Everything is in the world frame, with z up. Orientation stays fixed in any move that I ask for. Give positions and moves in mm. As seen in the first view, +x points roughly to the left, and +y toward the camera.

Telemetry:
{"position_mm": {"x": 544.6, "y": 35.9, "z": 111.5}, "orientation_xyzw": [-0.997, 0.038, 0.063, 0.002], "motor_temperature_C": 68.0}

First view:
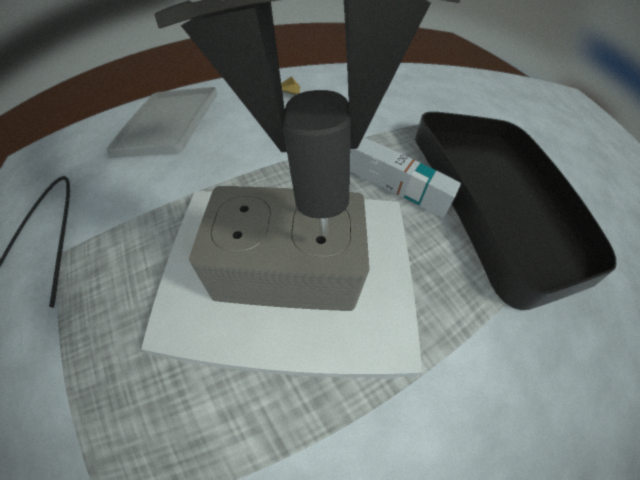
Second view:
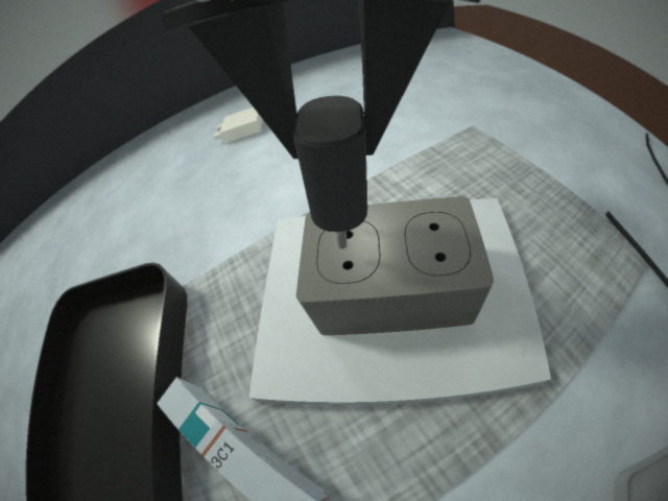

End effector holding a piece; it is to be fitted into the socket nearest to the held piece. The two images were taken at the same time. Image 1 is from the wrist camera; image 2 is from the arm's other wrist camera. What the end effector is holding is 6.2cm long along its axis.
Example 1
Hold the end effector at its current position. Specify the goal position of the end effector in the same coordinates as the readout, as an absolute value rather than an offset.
{"x": 544.6, "y": 35.9, "z": 111.5}
